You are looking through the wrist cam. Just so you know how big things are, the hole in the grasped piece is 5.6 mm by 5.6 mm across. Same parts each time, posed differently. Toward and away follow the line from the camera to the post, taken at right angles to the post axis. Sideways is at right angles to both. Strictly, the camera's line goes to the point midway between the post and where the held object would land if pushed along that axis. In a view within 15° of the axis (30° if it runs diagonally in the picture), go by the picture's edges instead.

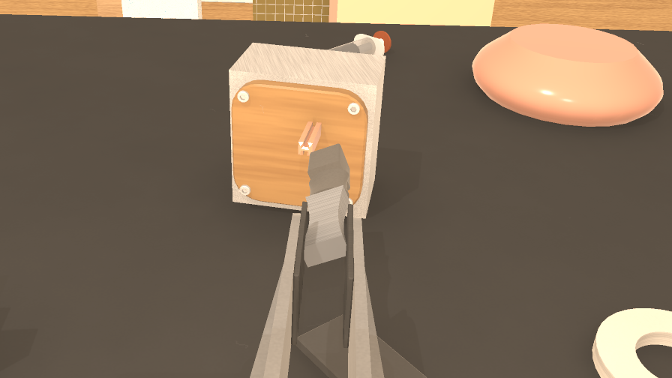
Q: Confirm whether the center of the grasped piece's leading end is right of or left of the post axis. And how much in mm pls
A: right, 10.2 mm
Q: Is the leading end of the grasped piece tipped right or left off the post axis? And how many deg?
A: left, 7 degrees
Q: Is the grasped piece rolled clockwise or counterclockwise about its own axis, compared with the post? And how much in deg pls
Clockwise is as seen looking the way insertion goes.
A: counterclockwise, 23 degrees
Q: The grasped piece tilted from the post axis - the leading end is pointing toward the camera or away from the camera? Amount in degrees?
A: away, 5 degrees
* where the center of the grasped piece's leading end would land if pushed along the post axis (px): [333, 152]

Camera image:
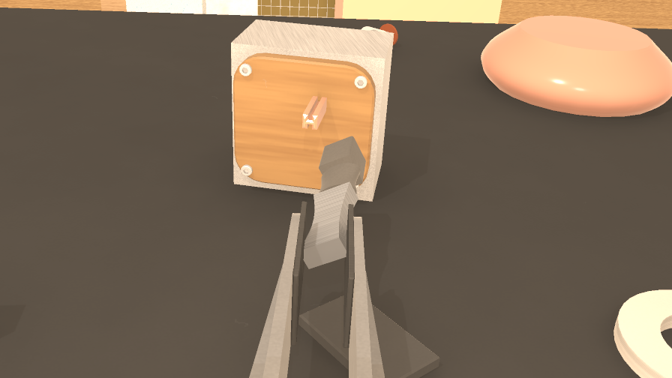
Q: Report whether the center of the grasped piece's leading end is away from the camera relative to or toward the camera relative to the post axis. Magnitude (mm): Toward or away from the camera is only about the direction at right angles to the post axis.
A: away, 4.9 mm
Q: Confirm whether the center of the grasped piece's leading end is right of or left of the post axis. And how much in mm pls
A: right, 16.3 mm
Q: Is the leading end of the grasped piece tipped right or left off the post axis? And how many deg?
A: left, 4 degrees
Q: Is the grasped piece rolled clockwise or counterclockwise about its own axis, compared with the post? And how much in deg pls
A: counterclockwise, 29 degrees
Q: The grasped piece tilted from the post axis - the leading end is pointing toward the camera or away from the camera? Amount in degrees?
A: toward, 1 degree
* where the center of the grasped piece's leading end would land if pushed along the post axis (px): [345, 153]

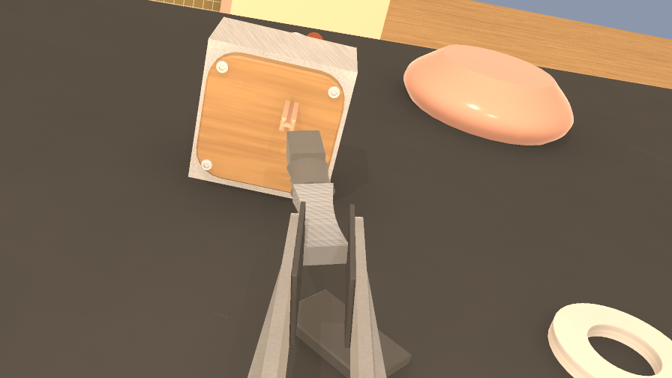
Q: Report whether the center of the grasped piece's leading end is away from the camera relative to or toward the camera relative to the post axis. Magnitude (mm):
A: away, 0.7 mm
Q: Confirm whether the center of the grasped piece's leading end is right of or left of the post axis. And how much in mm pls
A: right, 6.7 mm
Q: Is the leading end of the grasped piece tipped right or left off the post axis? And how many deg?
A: left, 11 degrees
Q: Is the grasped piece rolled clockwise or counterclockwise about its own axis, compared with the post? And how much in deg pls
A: counterclockwise, 10 degrees
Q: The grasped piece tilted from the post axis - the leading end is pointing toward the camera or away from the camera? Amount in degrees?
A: toward, 6 degrees
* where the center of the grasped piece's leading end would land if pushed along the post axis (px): [304, 131]

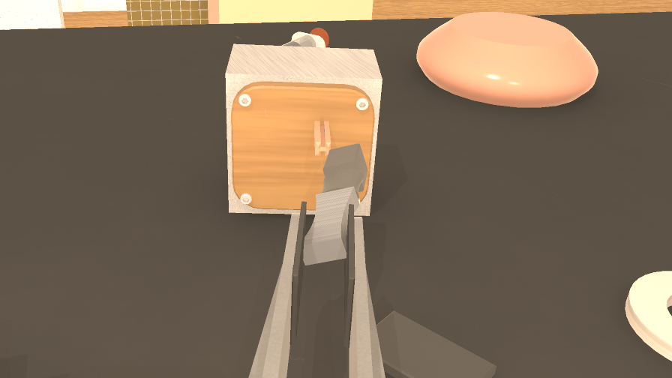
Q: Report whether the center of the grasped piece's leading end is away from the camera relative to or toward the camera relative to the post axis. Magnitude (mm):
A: away, 4.4 mm
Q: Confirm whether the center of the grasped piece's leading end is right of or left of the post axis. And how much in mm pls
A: right, 8.8 mm
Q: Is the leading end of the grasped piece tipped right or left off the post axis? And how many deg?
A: right, 10 degrees
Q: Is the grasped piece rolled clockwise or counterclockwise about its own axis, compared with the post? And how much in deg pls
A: counterclockwise, 20 degrees
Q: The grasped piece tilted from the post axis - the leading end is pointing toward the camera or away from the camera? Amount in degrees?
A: away, 3 degrees
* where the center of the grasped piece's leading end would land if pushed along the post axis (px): [348, 158]

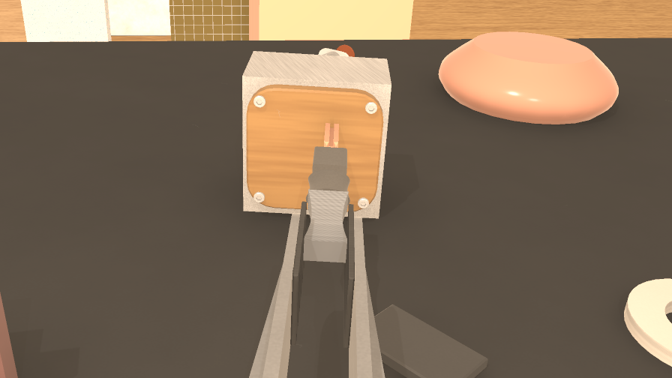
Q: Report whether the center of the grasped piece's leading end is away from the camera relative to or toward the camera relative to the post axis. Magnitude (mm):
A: 0.0 mm
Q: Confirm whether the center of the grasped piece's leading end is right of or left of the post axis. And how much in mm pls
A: 0.0 mm
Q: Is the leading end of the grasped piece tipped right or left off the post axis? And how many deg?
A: 0 degrees
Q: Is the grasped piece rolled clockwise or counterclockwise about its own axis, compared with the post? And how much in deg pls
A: 0 degrees
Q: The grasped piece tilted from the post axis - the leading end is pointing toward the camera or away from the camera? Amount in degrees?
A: 0 degrees
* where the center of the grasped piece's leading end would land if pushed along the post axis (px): [330, 149]

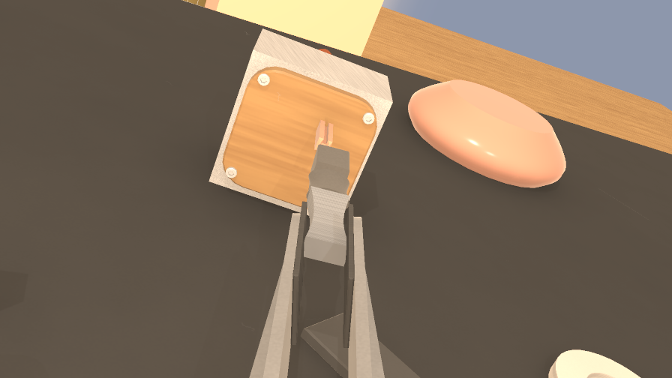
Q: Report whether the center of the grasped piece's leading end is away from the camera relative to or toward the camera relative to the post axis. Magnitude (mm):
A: away, 0.8 mm
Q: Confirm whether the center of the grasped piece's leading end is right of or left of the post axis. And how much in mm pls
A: right, 2.7 mm
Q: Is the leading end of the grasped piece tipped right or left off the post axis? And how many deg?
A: 0 degrees
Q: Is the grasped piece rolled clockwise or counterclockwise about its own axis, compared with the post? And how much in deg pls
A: counterclockwise, 5 degrees
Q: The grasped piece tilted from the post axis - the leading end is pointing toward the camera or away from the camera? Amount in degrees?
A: toward, 1 degree
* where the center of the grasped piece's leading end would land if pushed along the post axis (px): [330, 149]

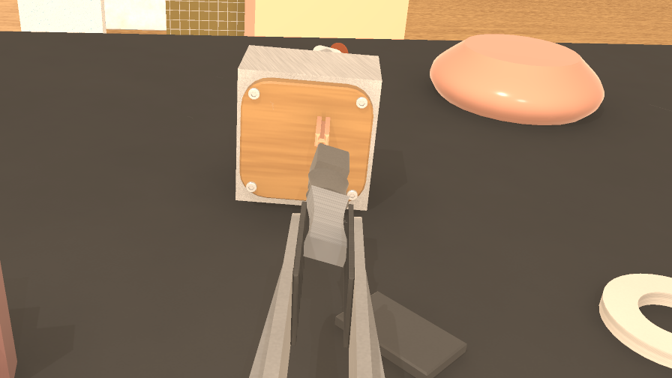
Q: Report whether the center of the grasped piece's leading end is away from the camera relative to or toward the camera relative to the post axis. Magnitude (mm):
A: toward, 1.4 mm
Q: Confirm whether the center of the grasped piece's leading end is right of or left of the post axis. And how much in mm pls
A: right, 3.4 mm
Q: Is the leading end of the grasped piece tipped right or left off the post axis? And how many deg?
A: 0 degrees
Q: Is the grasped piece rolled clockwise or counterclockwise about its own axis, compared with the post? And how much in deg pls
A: clockwise, 14 degrees
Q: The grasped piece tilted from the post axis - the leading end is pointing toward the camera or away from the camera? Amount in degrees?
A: 0 degrees
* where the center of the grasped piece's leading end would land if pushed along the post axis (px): [330, 138]

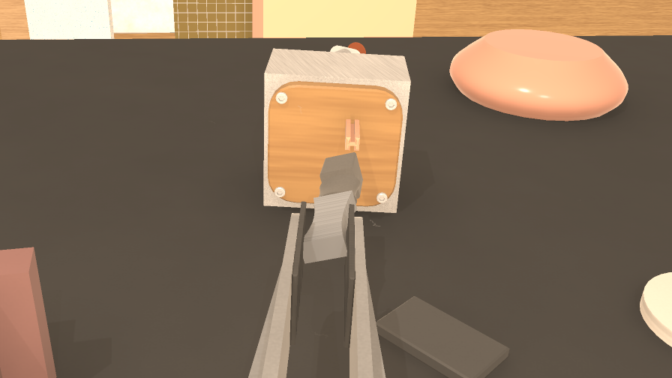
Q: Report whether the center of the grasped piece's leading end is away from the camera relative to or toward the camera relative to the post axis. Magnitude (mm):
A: away, 2.2 mm
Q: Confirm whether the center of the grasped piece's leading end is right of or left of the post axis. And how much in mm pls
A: left, 3.1 mm
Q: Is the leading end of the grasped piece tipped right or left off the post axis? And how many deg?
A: right, 5 degrees
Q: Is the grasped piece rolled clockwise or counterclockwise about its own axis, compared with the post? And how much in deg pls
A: counterclockwise, 18 degrees
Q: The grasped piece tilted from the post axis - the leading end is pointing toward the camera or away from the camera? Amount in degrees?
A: away, 4 degrees
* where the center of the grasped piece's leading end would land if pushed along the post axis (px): [344, 150]
